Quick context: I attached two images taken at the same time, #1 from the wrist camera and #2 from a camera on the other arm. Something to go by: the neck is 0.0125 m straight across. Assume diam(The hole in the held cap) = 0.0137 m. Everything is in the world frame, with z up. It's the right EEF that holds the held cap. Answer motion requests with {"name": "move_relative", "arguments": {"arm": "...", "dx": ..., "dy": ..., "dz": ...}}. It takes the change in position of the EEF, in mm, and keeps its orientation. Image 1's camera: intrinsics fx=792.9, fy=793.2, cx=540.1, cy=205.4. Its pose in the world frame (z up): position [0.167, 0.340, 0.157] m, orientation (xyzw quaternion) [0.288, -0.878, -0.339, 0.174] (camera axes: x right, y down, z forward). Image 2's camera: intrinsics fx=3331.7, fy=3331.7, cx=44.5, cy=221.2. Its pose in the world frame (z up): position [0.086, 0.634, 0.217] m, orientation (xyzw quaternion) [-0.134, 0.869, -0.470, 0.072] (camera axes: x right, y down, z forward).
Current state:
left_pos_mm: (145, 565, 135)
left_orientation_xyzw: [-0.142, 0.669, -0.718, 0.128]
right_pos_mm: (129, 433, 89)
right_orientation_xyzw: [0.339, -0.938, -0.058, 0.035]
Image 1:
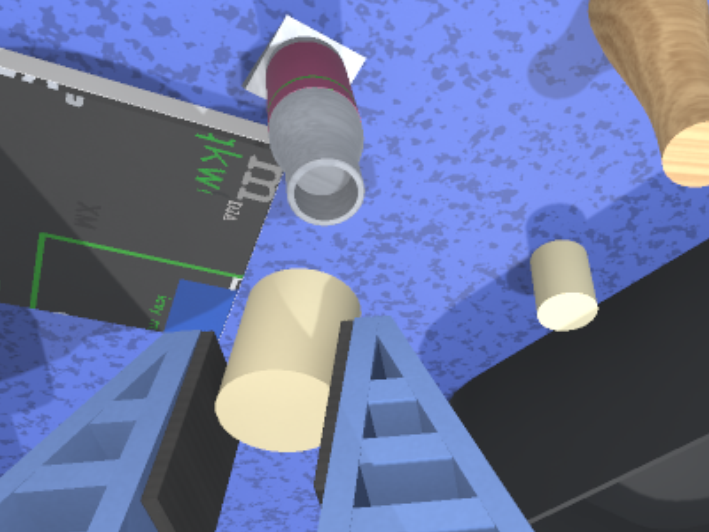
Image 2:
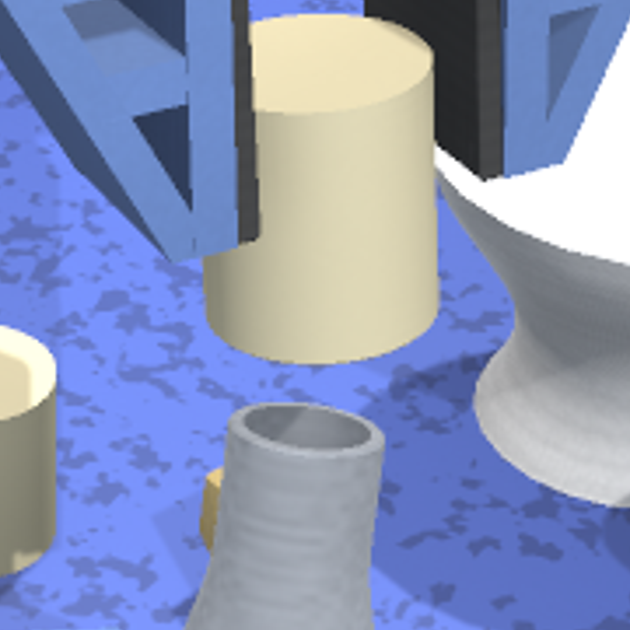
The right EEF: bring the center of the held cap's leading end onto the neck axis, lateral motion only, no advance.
{"name": "move_relative", "arguments": {"arm": "right", "dx": 2, "dy": -13, "dz": -4}}
